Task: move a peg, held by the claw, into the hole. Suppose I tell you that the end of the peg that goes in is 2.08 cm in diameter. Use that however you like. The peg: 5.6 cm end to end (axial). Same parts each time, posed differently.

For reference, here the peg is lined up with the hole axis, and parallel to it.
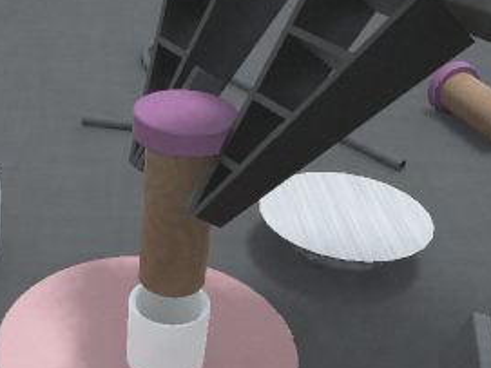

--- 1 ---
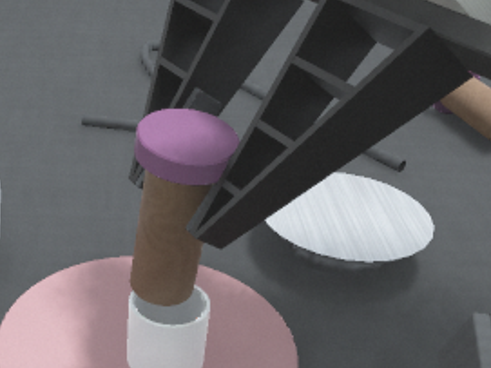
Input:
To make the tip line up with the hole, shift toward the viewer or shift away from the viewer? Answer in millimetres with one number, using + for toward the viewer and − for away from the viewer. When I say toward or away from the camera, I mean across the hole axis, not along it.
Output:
+5.5
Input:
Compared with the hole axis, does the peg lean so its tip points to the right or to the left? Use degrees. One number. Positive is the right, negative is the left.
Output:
-4.4
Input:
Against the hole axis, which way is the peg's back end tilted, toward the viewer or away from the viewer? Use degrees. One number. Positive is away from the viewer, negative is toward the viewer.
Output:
-5.5
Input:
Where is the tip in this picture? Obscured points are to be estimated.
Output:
(161, 283)
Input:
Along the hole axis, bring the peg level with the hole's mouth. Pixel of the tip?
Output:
(161, 290)
